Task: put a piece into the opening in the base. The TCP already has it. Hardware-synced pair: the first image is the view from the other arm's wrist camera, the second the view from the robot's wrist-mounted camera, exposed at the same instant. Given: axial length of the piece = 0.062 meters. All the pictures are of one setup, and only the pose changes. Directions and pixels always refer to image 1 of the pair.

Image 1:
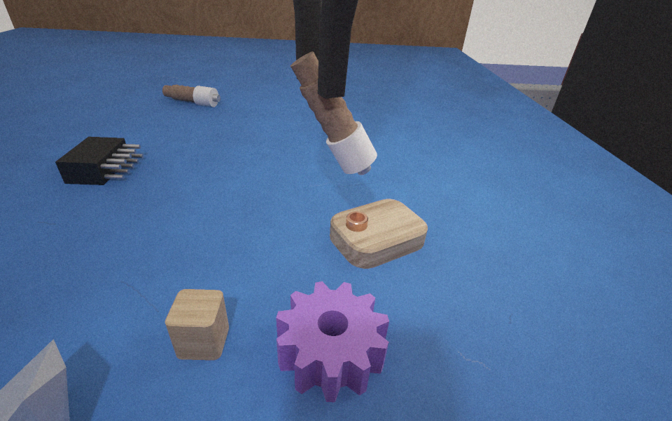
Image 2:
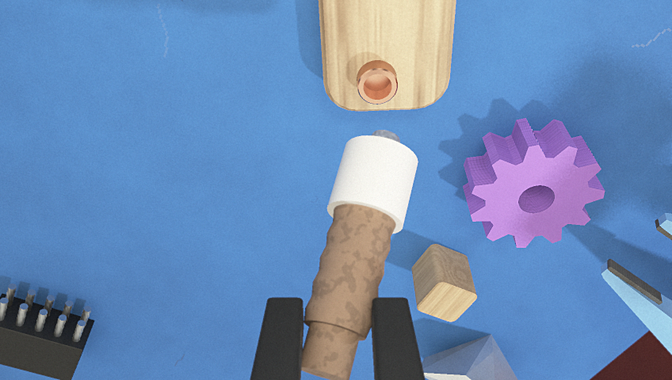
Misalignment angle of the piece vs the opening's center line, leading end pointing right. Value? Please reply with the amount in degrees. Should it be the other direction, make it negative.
32

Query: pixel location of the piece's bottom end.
[364, 170]

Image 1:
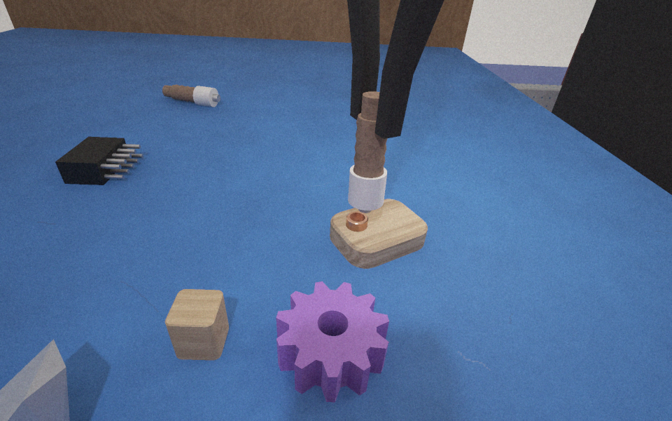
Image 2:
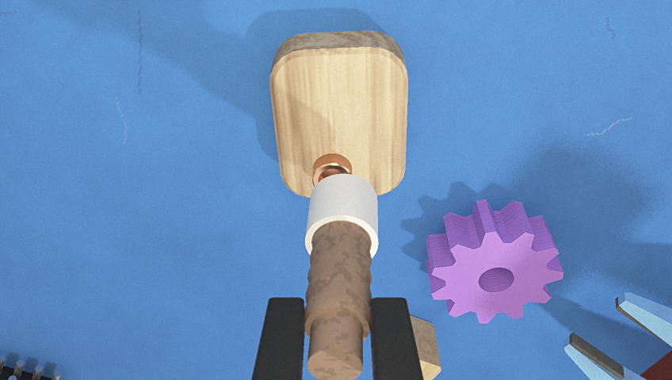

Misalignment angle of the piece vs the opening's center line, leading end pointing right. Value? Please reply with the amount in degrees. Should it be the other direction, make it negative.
1

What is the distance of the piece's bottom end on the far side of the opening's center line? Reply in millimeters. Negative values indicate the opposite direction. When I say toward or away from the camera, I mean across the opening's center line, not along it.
-1.9

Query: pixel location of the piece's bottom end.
[364, 209]

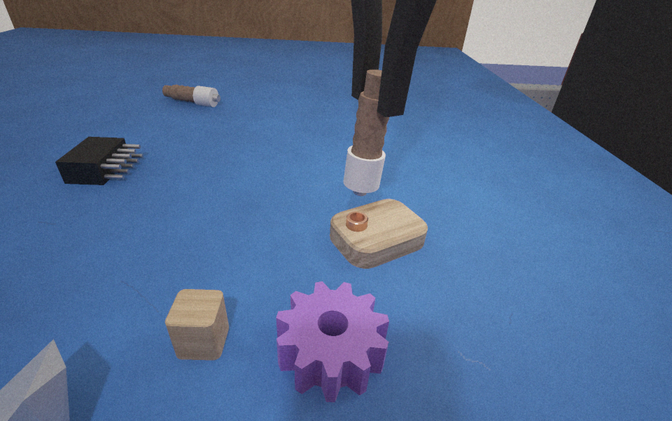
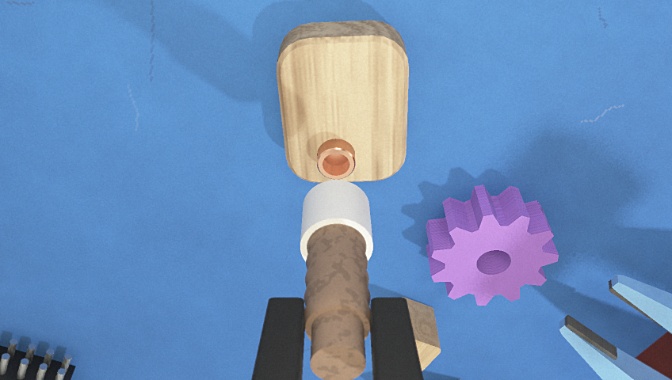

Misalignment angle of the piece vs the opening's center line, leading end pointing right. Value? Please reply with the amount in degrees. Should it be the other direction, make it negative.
-3

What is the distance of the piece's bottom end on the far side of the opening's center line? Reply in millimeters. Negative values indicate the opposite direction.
-0.1

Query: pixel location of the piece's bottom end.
[359, 192]

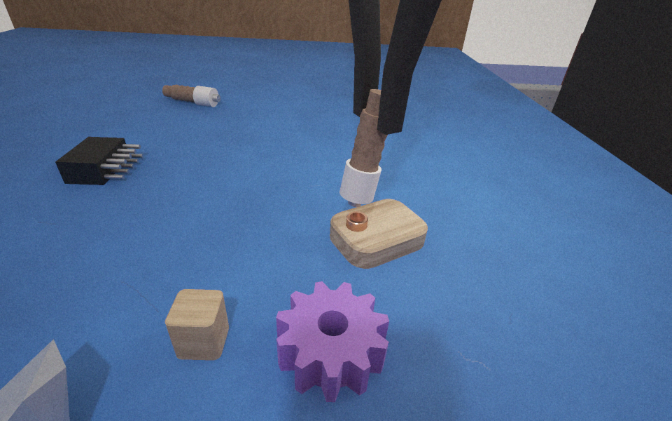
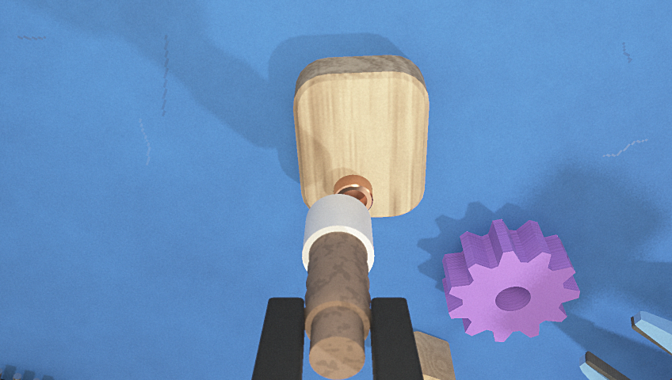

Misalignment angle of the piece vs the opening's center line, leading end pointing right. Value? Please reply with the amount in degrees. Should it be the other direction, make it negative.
-7

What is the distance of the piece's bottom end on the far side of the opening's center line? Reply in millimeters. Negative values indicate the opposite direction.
3.9

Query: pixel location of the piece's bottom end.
[354, 203]

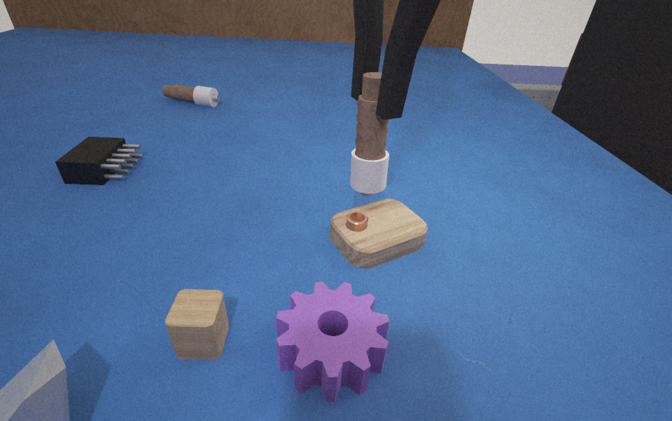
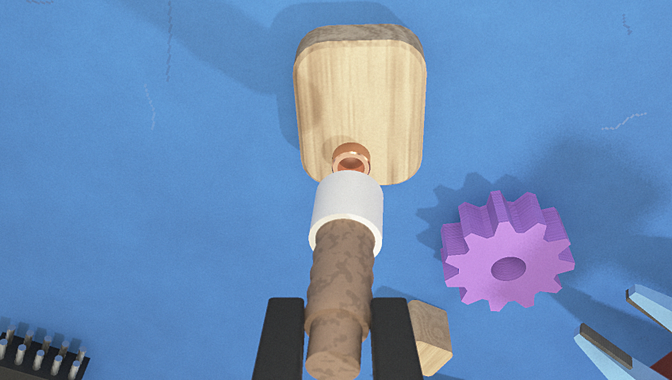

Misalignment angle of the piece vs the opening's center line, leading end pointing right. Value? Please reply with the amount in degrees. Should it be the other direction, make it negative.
2

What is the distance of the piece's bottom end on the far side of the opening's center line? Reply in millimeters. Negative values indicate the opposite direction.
2.7

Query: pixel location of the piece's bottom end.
[367, 193]

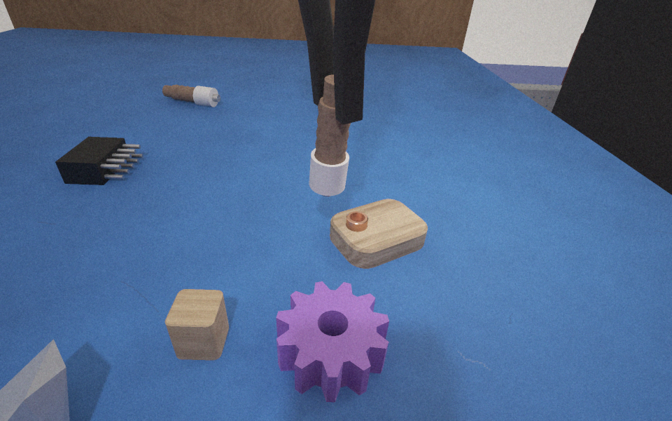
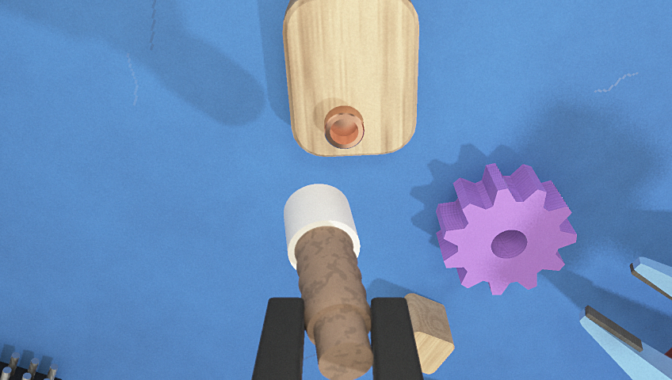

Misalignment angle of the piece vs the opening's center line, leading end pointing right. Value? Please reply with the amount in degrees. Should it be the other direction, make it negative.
-3

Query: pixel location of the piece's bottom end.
[326, 192]
